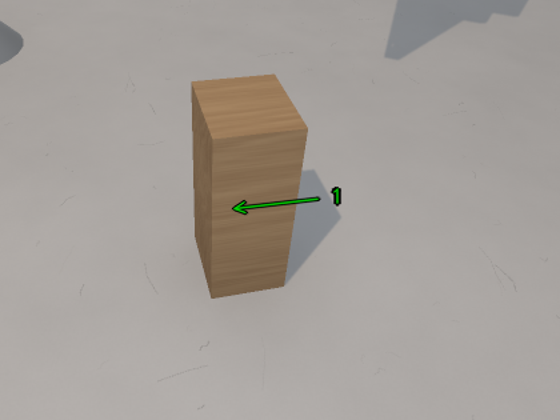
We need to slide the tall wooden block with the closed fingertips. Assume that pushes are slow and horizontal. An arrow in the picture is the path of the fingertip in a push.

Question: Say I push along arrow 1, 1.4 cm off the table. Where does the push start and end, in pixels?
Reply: From (318, 198) to (234, 208)

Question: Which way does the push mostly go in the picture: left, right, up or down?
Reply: left

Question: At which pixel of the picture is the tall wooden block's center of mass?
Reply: (241, 192)

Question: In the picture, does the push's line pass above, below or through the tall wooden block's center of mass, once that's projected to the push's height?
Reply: Above it

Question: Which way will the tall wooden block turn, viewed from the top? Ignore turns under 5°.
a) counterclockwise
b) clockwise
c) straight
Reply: a
